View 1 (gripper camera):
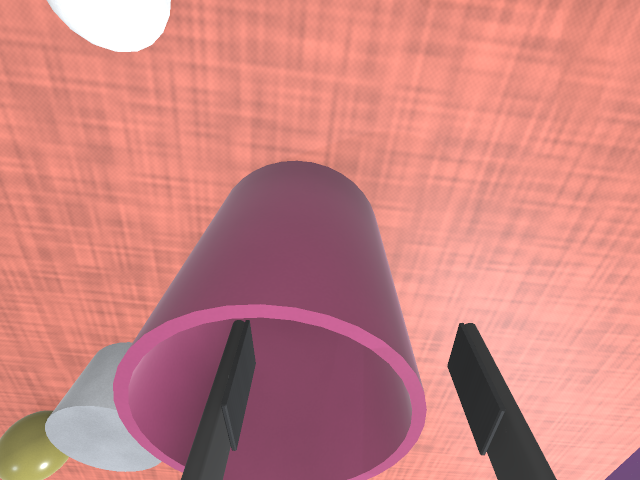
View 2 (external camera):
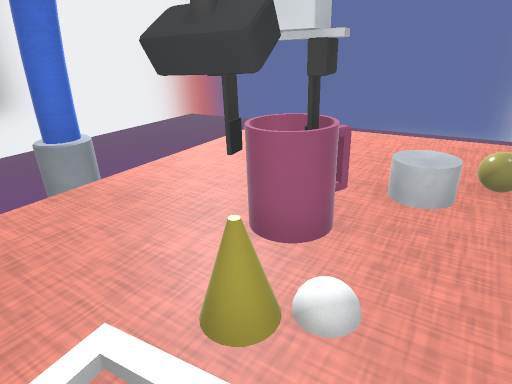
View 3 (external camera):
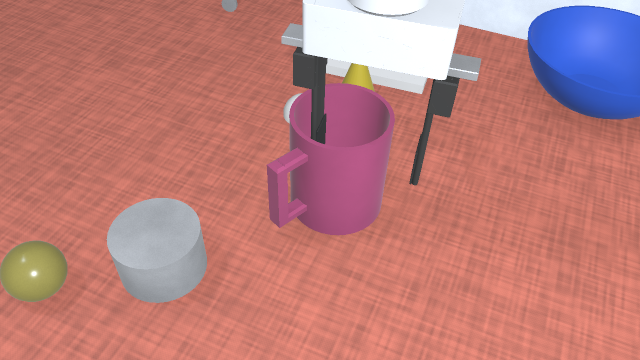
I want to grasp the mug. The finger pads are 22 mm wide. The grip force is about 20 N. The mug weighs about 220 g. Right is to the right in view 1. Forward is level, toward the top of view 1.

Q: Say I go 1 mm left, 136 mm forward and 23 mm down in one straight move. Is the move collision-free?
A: No.
